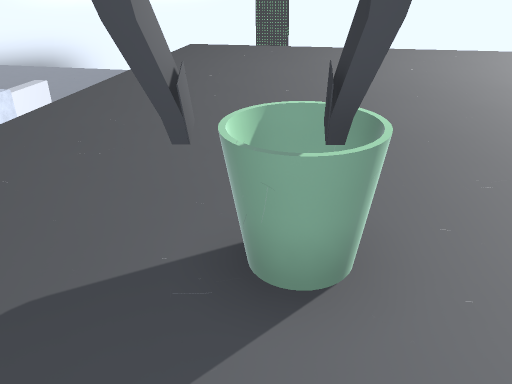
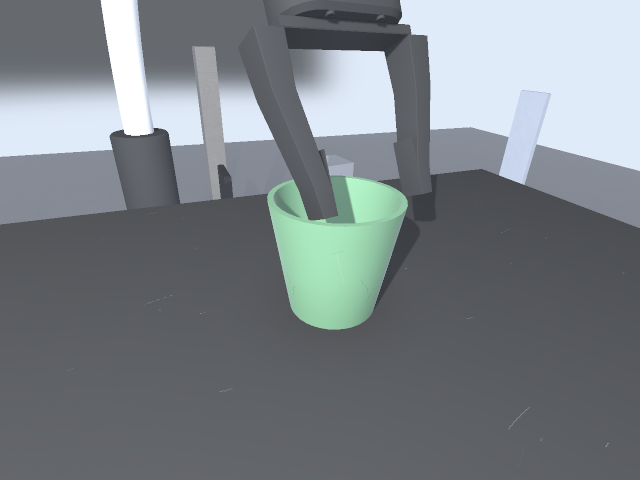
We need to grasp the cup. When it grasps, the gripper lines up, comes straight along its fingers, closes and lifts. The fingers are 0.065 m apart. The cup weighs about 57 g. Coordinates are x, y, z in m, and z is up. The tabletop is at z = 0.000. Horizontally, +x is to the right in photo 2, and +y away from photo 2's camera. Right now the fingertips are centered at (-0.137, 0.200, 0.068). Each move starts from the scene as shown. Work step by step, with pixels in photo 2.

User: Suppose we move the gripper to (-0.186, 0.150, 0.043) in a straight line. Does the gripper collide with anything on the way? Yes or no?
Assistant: Path of the gripper's tip: (374, 205) to (286, 286)
Height above the table: 0.068 m to 0.043 m
After 0.012 m, a finger hits the cup at (309, 232).
Answer: Yes

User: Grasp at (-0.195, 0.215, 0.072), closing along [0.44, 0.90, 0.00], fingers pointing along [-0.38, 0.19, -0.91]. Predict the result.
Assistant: Open fingertips: (250, 204) and (305, 173)
Their height above the table: 0.072 m
Way in: clear.
The fingers overlap it by 0.006 m from their tips.
They meet a corner or a slope.
That's too steep for friction to hold.
Answer: It slips out as the fingers close.
